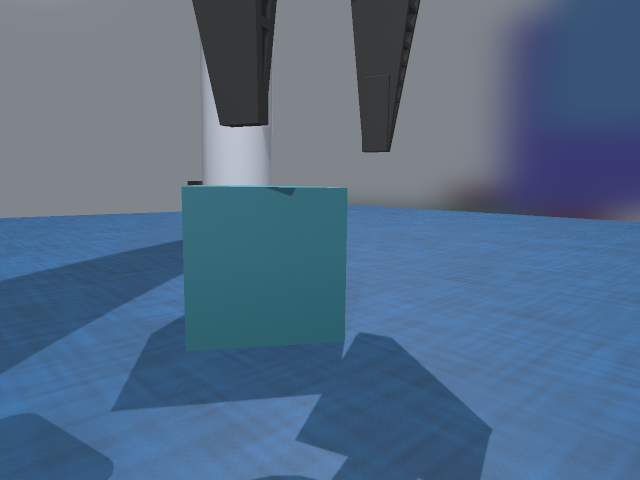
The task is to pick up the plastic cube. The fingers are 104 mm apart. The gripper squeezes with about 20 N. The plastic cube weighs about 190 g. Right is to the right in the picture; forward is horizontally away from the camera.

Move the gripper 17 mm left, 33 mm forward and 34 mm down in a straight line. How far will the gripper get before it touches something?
About 37 mm
